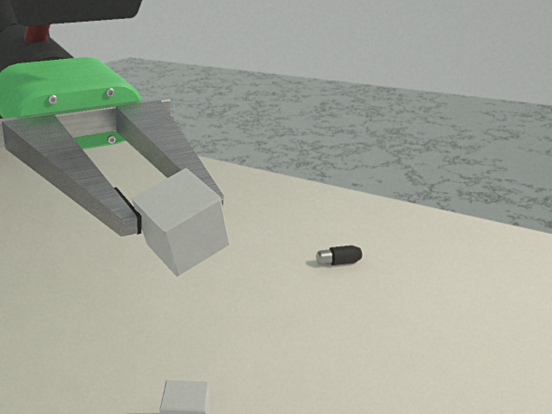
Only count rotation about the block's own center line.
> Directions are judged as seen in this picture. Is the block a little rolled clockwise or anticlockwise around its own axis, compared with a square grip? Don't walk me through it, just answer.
anticlockwise
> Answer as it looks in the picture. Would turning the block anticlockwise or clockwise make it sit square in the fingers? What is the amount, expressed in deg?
clockwise, 18°
